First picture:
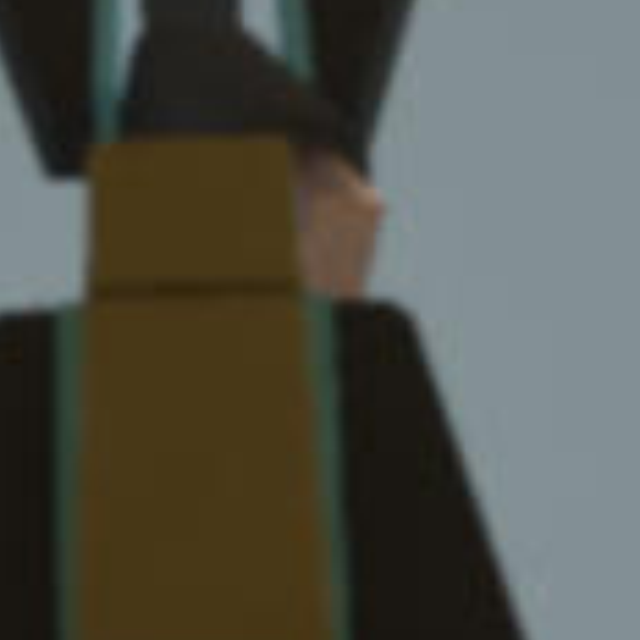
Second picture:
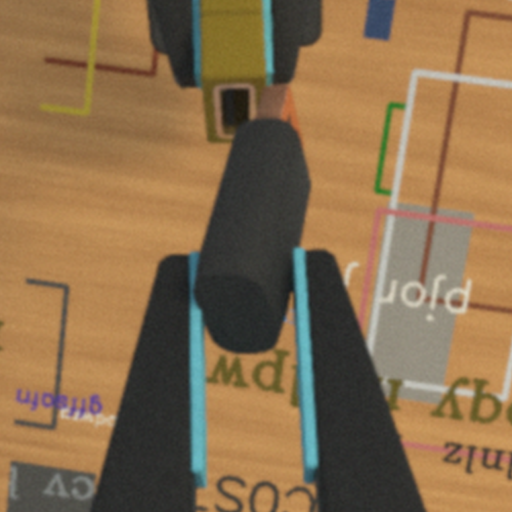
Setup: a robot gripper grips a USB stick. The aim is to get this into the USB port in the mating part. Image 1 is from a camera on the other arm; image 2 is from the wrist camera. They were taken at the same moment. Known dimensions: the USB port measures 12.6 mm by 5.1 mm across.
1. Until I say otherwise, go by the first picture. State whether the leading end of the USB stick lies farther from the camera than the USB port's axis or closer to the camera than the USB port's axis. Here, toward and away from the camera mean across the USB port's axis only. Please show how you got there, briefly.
The first picture: tip at (330, 297), USB port at (193, 275)
The second picture: tip at (284, 116), USB port at (235, 112)
Let g be the gap along the axis, d the offset away from the first picture's camera, and s the offset to the right in the first picture
s ≈ 7.7 mm
In the first picture it looks -1.5 mm out along the axis: 0.59 g - 0.81 d + 0.04 s = -1.5
In the second picture it looks 0.9 mm out along the axis: 0.79 g - 0.62 d + 0.03 s = 0.9
Solving: g = 6.1 mm, d = 6.7 mm
Answer: Farther
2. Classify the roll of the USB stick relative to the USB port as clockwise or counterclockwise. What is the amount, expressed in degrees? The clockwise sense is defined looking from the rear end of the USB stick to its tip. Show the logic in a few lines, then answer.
Across its tip, its midline runs from (308, 391) to (351, 199)
Matched to the USB port, that would run from (333, 391) to (326, 199)
So it's rolled about 15° counterclockwise
Answer: 15° counterclockwise
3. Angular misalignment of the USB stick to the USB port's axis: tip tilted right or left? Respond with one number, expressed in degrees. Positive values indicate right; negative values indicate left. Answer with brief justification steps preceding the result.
Tip at (330, 297)
30 mm back along its center line: (223, 164)
If it were straight, that would be at (303, 33)
The difference has a component of 88.7 px left
At about 14.42 px/mm, that's 88.7 / 14.42 = 6.2 mm
Its rear end leans asin(6.2 / 30) = 12° that way, so its tip points right
Answer: 12
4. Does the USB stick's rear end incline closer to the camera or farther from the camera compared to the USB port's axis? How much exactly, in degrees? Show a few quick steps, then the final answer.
Tip at (330, 297)
30 mm back along its center line: (223, 164)
If it were straight, that would be at (303, 33)
The difference has a component of 109.0 px farther from the camera
At about 12.38 px/mm, that's 109.0 / 12.38 = 8.8 mm
Its rear end leans asin(8.8 / 30) = 17° that way, so its tip points closer to the camera
Answer: 17° farther
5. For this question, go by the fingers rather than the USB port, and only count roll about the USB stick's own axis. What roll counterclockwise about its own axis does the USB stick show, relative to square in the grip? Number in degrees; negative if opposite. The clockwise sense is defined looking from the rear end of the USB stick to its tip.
13
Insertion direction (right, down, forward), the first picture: [0.02, 0.67, -0.74]
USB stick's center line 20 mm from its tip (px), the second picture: (265, 193)
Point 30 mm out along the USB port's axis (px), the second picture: (240, 264)
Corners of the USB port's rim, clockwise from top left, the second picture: (219, 88), (249, 87), (250, 133), (222, 134)
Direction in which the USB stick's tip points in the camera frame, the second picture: [0.15, -0.74, 0.65]
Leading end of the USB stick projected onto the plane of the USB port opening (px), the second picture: (282, 85)
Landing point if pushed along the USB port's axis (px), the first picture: (336, 362)
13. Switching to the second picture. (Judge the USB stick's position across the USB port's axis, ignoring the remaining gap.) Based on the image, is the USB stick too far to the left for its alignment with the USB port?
No
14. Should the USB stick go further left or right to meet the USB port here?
left
